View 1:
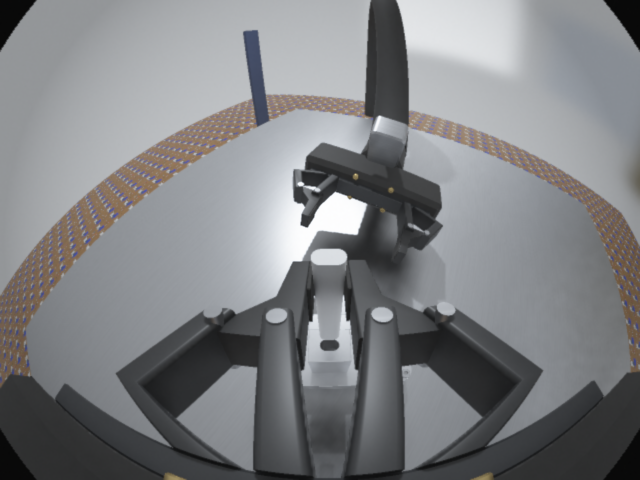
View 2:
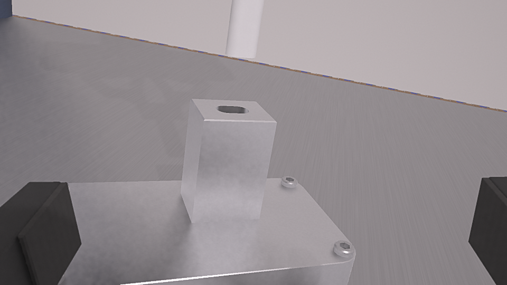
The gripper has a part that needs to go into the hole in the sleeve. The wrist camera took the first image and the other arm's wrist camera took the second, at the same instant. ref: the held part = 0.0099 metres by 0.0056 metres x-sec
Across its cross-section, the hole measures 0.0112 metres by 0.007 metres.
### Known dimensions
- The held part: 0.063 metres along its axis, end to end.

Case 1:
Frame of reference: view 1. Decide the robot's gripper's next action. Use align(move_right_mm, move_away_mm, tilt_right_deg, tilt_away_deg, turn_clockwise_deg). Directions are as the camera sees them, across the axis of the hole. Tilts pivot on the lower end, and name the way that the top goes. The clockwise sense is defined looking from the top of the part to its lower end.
align(0.0, -0.2, 0, 0, 0)
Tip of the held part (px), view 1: (329, 334)
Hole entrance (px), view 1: (329, 345)
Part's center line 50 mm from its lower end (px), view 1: (329, 281)
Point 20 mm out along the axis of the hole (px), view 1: (329, 333)
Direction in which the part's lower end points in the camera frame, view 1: [0.04, 0.68, 0.73]
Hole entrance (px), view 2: (232, 109)
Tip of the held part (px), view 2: (240, 55)
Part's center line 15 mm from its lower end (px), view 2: (247, 6)
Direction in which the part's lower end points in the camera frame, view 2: [-0.15, 0.92, 0.37]
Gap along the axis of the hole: 18 mm
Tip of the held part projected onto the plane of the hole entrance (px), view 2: (232, 109)
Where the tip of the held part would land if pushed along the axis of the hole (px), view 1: (329, 344)
